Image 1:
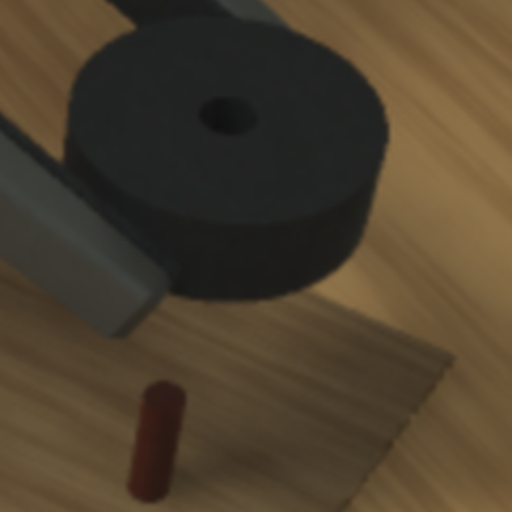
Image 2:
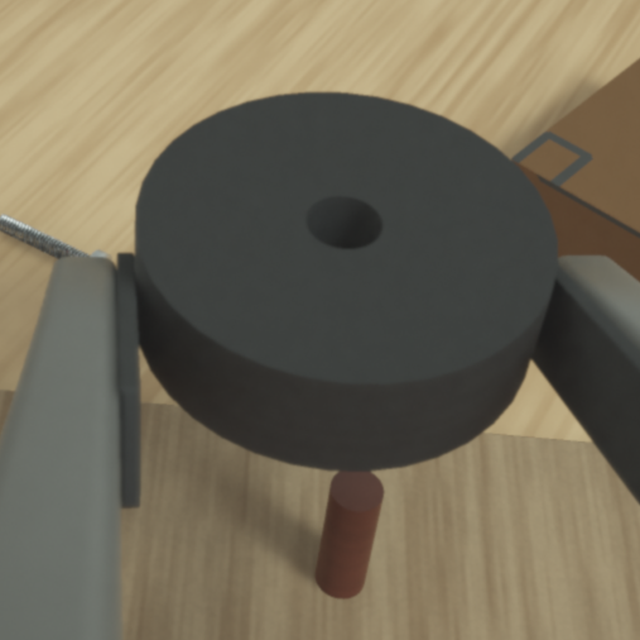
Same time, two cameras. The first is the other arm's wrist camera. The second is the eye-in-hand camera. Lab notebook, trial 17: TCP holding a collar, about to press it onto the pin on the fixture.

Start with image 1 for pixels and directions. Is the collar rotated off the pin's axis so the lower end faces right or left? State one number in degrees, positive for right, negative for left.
0.0
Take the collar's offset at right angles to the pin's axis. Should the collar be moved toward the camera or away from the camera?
toward the camera
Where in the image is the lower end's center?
(213, 197)
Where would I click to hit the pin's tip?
(164, 396)
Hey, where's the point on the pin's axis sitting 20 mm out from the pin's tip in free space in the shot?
(183, 292)
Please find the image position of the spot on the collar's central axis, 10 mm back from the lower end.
(224, 136)
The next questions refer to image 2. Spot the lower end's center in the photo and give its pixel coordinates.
(330, 312)
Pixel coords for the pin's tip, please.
(357, 489)
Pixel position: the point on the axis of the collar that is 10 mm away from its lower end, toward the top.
(340, 245)
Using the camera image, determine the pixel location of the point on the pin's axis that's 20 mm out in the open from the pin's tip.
(377, 382)
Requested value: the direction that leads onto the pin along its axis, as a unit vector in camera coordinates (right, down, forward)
[-0.01, 0.72, 0.69]
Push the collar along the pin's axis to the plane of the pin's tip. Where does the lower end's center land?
(303, 489)
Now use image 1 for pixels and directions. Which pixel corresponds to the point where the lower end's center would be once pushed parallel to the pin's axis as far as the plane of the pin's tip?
(181, 368)
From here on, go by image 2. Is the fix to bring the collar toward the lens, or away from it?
Away from the lens, 1.7 mm.
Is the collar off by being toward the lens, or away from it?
Toward the lens, 1.7 mm.
